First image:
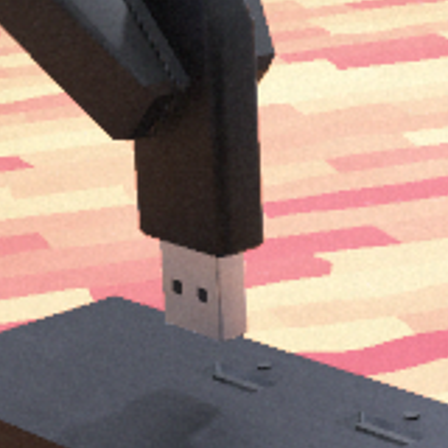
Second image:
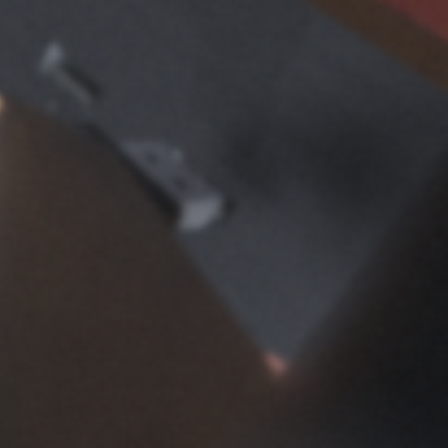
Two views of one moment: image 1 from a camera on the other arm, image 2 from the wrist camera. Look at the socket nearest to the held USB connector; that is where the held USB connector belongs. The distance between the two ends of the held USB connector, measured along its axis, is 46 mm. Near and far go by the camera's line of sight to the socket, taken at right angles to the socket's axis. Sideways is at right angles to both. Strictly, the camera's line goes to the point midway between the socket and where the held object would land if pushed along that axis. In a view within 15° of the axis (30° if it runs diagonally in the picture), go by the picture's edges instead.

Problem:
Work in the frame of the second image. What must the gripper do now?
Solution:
Shift the held USB connector 1.3 mm toward the bottom of the picture and 3.2 mm away from the viewer. Then slide it straight in.
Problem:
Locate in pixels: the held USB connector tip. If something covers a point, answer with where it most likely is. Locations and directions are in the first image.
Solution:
(206, 328)
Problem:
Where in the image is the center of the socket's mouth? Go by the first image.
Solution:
(234, 377)
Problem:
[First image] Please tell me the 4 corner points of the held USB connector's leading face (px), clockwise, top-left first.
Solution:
(164, 323), (190, 314), (249, 334), (221, 343)
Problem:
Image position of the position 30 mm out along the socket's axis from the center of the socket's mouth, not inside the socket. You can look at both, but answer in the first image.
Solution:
(222, 153)
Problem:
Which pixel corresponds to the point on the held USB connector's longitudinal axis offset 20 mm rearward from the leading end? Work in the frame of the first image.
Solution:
(197, 178)
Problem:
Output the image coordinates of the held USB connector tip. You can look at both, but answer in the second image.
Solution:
(183, 182)
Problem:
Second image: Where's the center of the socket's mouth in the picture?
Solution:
(196, 191)
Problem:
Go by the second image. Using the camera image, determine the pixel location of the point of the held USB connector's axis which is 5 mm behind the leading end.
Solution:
(160, 184)
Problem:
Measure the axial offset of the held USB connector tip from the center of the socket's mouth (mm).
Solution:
7.3 mm
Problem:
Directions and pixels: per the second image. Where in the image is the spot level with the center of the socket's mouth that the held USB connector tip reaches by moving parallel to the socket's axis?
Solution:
(216, 179)
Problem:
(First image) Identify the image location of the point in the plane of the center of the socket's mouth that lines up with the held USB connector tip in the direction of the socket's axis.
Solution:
(209, 381)
